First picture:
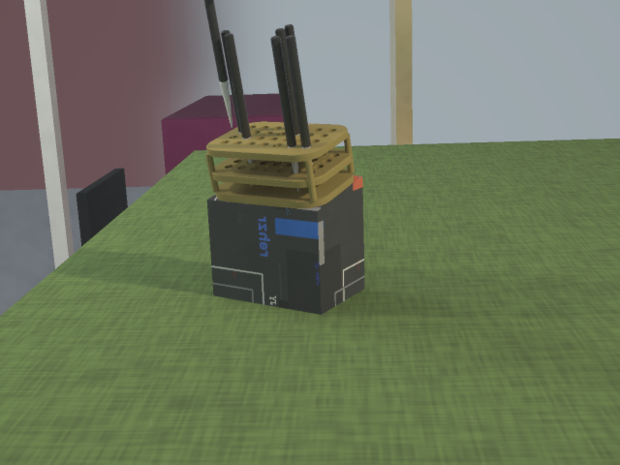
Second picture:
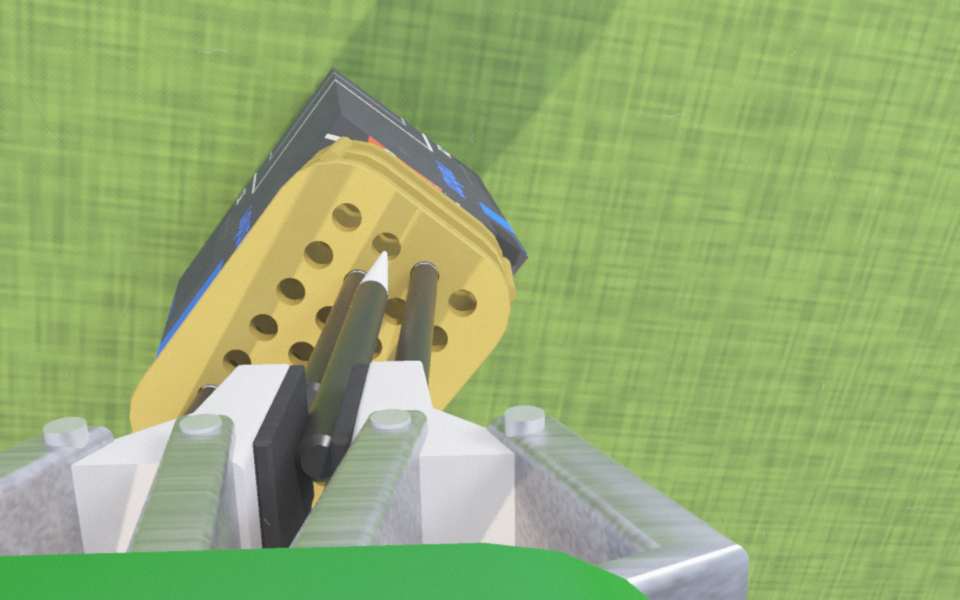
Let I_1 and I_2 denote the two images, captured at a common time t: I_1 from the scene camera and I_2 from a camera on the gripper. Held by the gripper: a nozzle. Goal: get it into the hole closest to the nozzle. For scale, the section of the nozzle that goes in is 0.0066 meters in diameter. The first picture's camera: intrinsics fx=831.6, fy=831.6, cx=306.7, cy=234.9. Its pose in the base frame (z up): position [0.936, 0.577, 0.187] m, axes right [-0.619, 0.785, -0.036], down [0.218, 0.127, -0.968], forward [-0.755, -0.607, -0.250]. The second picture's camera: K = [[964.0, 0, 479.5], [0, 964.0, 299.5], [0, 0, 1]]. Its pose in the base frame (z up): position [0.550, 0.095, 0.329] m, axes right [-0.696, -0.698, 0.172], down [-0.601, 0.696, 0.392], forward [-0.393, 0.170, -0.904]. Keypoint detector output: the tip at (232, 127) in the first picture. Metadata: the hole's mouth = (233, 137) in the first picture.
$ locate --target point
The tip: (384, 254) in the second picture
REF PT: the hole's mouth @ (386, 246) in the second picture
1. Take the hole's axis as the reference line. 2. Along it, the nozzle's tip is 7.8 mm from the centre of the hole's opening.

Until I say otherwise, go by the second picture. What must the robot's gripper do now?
It's lined up and straight, so guide it straight in.
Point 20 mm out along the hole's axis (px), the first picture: (229, 111)
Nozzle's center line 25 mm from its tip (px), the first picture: (226, 94)
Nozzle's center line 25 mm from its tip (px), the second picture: (375, 281)
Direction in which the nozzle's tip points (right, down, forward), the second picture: [-0.02, -0.28, 0.96]
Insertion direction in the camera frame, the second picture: [-0.02, -0.28, 0.96]
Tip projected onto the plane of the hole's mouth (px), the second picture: (386, 246)
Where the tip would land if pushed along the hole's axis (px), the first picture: (233, 136)
